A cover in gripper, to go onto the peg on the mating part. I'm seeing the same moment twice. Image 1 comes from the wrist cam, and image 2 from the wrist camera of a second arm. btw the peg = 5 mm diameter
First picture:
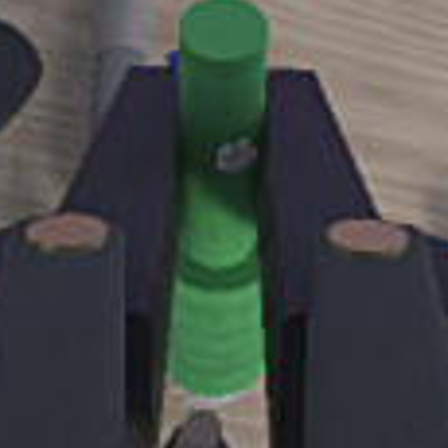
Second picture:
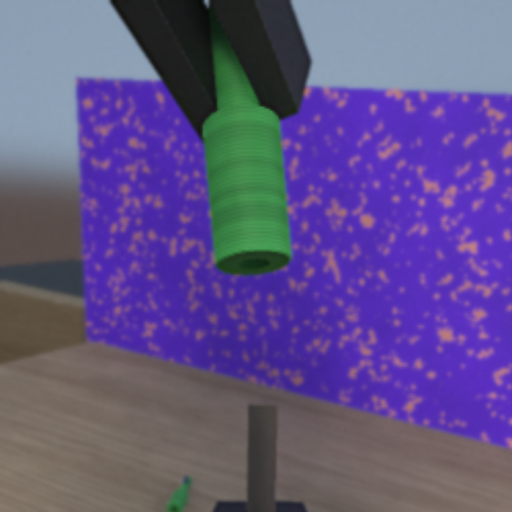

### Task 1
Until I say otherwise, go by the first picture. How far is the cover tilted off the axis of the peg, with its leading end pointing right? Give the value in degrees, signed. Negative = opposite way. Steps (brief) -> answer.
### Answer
Leading end at [214, 346]
50 mm back along its center line: [223, 46]
If it were straight, that would be at [318, 77]
The difference has a component of 100.3 px left
At about 12.34 px/mm, that's 100.3 / 12.34 = 8.1 mm
Its tail end leans asin(8.1 / 50) = 9° that way, so its leading end points right
Answer: 9
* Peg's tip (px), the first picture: [202, 427]
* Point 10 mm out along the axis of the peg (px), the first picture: [215, 395]
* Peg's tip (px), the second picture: [262, 404]
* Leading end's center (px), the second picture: [253, 264]
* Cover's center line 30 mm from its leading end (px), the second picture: [237, 79]
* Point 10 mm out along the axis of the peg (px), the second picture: [264, 344]
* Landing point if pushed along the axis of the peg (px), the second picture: [251, 404]
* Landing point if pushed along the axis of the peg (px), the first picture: [184, 425]

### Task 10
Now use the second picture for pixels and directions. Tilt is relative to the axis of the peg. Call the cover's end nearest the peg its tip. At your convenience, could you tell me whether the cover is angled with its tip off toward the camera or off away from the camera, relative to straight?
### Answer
Toward

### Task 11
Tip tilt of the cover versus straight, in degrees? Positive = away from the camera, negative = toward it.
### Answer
-7°
